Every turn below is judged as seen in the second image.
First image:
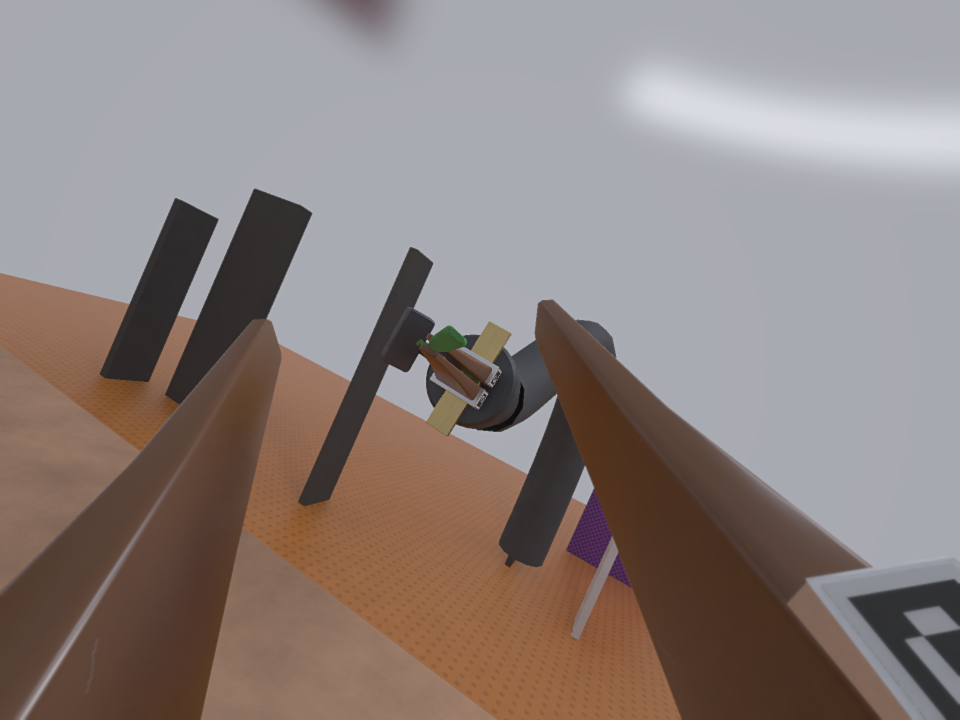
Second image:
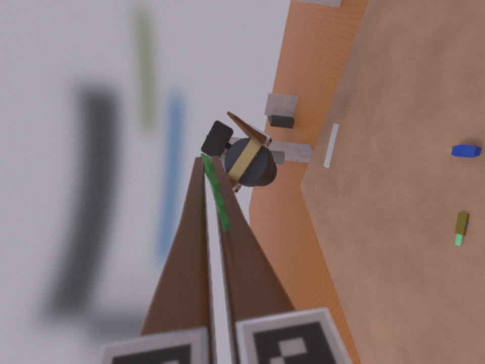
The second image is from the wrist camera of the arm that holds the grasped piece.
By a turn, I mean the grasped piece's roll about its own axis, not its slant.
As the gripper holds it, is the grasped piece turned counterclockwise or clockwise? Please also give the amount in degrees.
Counterclockwise, 10°
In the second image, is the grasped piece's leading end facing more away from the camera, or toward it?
Away
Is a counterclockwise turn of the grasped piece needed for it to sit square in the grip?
No
